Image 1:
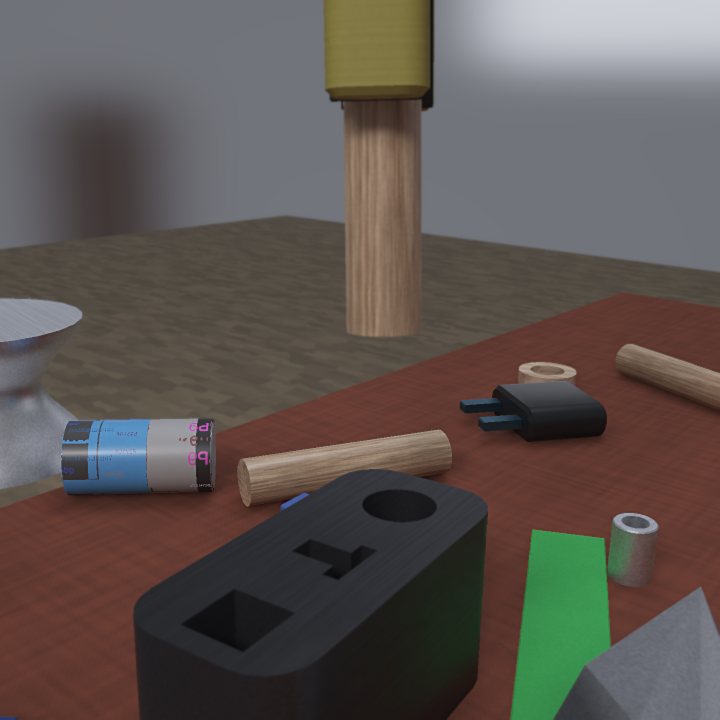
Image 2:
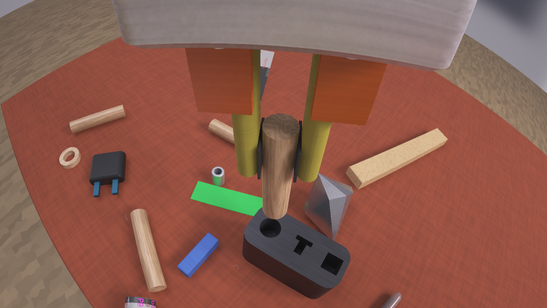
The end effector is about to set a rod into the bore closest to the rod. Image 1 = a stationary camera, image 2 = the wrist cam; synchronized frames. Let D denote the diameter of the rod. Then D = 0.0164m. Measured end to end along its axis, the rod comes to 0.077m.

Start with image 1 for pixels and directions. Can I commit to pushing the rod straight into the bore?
No. Swing the rod's upper end 6° nearer to the camera, pivoting on its bottom. Shift the rod 4.7 mm to the right and 1.9 mm nearer to the camera. Then push it straight in.
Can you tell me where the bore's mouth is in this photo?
[399, 505]
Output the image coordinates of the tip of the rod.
[383, 330]
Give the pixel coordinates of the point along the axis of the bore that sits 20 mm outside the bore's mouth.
[402, 423]
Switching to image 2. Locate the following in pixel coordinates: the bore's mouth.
[270, 227]
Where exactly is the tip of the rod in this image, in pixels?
[274, 208]
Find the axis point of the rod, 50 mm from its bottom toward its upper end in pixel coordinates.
[278, 163]
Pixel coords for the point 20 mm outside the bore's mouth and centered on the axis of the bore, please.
[273, 216]
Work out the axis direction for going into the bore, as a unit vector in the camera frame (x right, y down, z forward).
[-0.13, 0.64, 0.76]
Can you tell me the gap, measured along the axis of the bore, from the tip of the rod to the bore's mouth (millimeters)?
41.0 mm
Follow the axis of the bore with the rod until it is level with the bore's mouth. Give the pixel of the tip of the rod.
[267, 232]
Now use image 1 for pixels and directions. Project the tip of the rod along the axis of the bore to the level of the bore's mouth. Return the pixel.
[379, 500]
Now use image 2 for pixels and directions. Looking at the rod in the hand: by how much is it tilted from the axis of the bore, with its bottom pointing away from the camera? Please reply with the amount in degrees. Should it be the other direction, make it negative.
3
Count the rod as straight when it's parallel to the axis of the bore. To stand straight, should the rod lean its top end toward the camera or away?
away
